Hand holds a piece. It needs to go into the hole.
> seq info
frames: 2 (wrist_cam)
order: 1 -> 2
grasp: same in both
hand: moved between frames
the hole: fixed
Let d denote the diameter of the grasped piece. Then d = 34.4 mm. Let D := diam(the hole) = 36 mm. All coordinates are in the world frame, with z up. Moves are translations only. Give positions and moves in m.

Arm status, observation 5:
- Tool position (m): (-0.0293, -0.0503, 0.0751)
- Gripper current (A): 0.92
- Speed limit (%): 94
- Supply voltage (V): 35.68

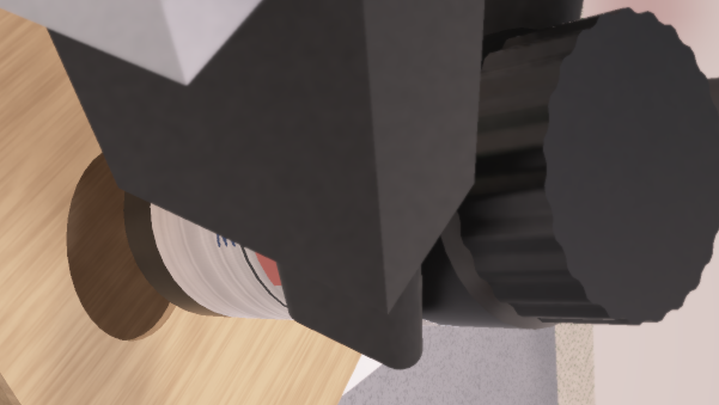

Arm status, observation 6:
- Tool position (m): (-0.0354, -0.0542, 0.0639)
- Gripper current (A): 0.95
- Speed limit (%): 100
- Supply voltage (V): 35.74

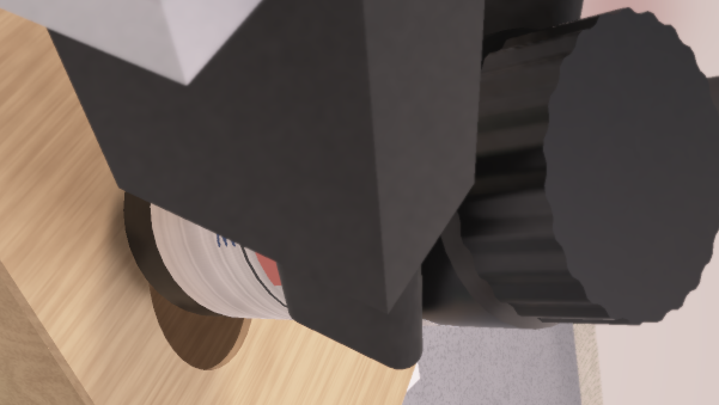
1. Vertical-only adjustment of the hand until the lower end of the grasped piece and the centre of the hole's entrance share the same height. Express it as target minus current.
(0.0000, 0.0000, -0.0084)
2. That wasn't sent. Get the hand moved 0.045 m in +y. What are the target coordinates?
(-0.0354, -0.0092, 0.0639)
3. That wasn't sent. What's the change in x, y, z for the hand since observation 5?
(-0.0061, -0.0039, -0.0112)
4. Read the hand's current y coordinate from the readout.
-0.0542 m
